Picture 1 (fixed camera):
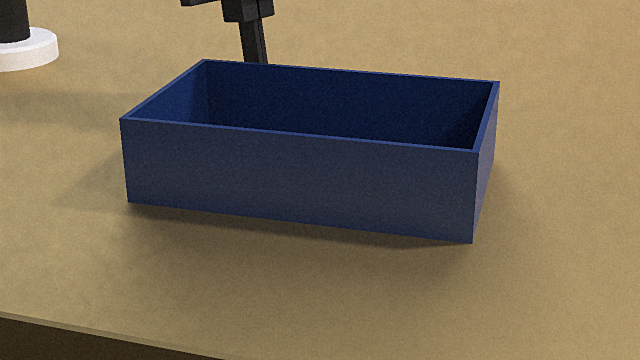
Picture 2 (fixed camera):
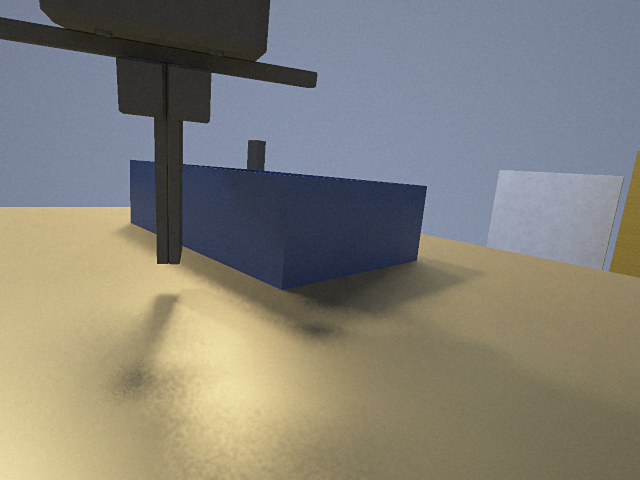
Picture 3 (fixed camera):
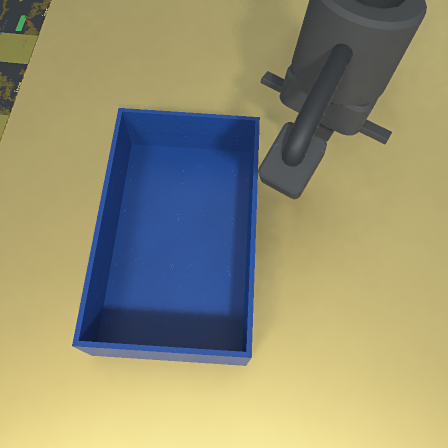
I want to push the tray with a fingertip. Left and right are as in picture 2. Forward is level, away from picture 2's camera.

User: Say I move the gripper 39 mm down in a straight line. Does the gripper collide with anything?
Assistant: Yes
